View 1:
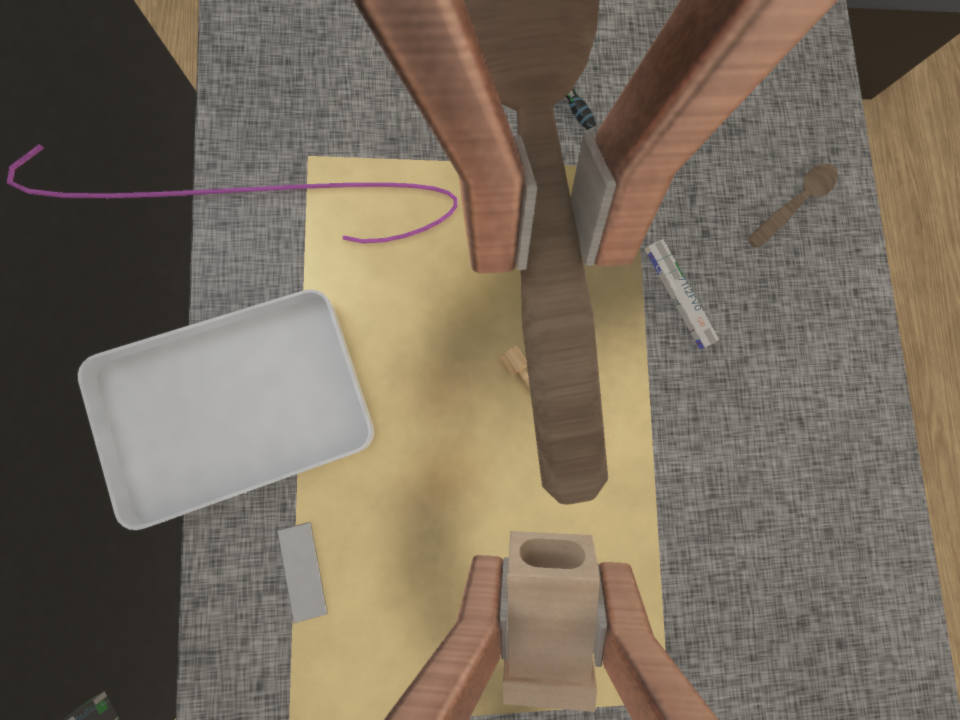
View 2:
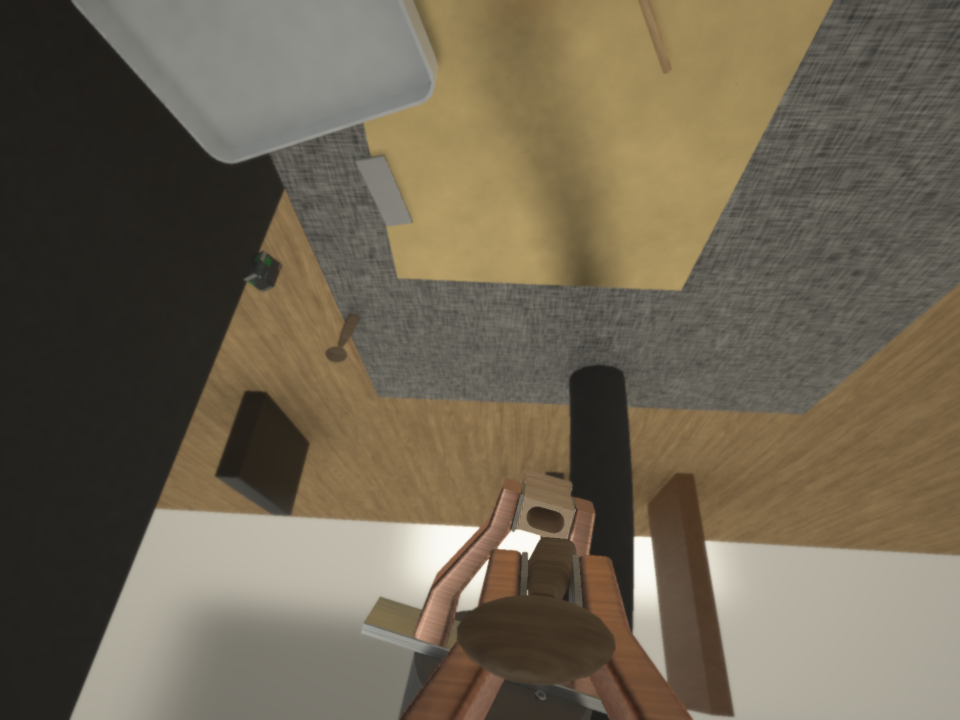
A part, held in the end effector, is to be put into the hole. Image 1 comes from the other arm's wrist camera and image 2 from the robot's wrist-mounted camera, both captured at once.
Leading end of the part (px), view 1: [576, 497]
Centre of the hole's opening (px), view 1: [552, 553]
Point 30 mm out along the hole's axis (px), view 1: [555, 448]
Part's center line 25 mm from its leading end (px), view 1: [564, 388]
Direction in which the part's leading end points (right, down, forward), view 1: [0.14, 0.96, 0.22]
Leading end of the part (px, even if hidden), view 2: [556, 547]
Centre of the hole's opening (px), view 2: [545, 519]
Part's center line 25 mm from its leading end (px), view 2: [553, 559]
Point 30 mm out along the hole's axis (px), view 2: [547, 546]
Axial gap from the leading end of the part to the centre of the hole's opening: 19.5 mm
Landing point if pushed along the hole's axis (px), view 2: [554, 530]
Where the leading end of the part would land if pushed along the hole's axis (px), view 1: [572, 564]
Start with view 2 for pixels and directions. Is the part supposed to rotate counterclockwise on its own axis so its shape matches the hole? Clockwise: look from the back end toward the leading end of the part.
No
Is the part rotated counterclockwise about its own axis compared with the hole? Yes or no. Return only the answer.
Yes
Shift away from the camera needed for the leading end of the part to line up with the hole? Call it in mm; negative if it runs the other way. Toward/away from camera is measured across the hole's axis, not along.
-4.5
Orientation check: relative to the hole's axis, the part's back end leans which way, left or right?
Left
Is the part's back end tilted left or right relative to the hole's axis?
Left
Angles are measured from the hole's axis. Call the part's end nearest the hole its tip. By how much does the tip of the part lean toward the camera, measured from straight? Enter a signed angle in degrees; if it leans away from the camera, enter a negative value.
-12.1°
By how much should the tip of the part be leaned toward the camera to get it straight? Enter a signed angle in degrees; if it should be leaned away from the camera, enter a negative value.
12.1°
